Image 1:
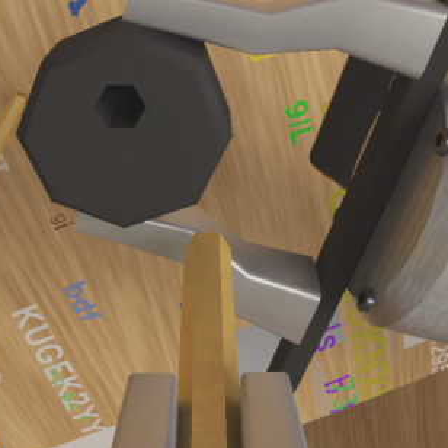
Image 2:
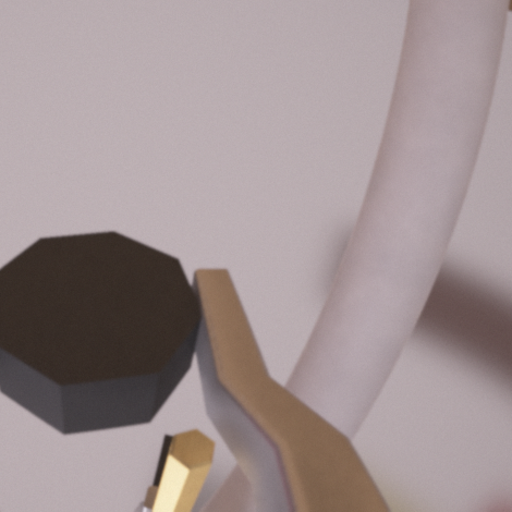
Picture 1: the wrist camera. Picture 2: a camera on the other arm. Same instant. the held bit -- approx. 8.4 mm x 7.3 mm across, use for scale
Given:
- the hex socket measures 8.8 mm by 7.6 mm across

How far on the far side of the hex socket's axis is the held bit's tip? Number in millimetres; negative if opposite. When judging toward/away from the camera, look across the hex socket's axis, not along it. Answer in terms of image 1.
25.0
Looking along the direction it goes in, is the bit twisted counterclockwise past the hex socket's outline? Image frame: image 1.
Yes.
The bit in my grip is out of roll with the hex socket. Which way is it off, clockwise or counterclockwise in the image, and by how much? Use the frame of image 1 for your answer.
Counterclockwise, by 3°.
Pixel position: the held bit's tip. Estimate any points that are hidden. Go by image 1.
[207, 247]
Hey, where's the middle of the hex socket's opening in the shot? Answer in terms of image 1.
[120, 107]
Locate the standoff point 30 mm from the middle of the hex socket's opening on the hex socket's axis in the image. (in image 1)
[93, 184]
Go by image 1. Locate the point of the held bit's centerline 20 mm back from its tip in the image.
[207, 312]
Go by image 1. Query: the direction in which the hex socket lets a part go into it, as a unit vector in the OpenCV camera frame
[-0.03, -0.64, 0.77]
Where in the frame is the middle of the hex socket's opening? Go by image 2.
[63, 351]
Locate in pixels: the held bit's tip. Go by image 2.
[193, 447]
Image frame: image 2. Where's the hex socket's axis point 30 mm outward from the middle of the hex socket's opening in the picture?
[68, 430]
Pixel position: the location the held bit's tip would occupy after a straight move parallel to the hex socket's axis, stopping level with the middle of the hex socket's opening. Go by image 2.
[193, 446]
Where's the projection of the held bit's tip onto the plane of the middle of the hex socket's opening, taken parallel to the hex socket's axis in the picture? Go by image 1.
[207, 247]
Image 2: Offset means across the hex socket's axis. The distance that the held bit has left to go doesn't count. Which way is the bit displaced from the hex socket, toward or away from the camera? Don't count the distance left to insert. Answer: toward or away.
toward
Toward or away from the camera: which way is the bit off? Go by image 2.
Toward the camera
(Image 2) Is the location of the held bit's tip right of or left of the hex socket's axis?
right
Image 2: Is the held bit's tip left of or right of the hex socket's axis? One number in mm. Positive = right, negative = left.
24.7
